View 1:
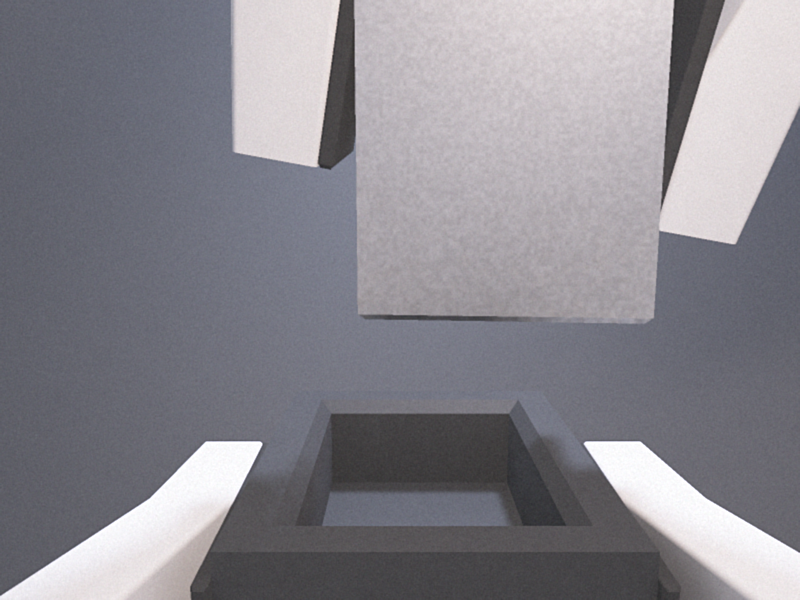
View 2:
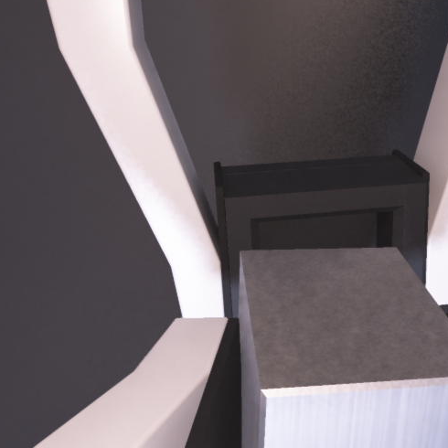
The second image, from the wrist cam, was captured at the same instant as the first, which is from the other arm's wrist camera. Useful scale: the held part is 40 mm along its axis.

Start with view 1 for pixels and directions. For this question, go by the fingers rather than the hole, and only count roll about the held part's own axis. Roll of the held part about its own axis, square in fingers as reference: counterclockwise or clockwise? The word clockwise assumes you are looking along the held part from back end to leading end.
Clockwise

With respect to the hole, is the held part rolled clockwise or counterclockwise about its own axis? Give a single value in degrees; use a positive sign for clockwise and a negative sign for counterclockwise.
5

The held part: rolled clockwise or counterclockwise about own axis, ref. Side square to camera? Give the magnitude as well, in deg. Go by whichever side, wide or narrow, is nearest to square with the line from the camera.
Counterclockwise, 4 degrees

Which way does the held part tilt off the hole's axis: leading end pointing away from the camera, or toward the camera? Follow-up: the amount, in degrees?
0 degrees

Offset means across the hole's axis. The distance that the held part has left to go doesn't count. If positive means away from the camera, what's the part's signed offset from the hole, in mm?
-5.6 mm

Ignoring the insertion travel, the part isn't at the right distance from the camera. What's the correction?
Move it farther from the camera.

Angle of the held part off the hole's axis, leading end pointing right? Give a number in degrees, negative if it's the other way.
0

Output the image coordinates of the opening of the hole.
(424, 447)

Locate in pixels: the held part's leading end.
(491, 294)

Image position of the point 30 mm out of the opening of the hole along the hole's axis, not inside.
(425, 246)

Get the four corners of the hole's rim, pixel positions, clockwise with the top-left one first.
(331, 402), (509, 402), (571, 517), (292, 517)

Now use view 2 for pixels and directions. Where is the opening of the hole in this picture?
(329, 299)

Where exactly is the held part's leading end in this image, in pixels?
(312, 337)

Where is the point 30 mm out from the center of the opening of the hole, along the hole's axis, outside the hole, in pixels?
(361, 378)

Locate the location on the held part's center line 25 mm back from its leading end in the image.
(341, 428)

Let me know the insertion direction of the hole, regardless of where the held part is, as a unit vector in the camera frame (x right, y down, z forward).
[-0.18, -0.31, 0.93]

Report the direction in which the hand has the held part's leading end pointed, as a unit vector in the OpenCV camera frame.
[-0.18, -0.31, 0.93]

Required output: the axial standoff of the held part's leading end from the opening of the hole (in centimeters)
2.40 cm

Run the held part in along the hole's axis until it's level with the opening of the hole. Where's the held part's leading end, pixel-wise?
(294, 279)

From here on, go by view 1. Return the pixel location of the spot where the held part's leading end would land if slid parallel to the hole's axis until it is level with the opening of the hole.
(487, 465)
